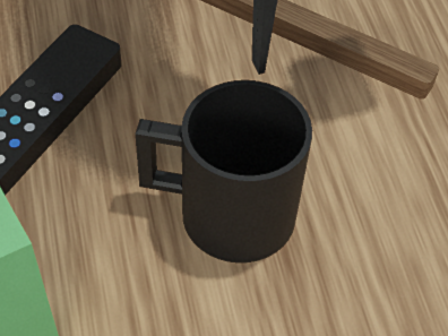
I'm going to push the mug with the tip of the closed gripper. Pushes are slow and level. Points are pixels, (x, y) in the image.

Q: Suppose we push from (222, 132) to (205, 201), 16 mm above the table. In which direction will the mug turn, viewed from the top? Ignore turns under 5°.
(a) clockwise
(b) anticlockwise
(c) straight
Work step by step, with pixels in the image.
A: In the image, it goes mostly down.
The center of mass is at (232, 178). Projected to the push's height, it's at (230, 198).
The push's line passes left of the center of mass.
Pushing down, left of the center of mass, turns it counterclockwise.
Answer: b
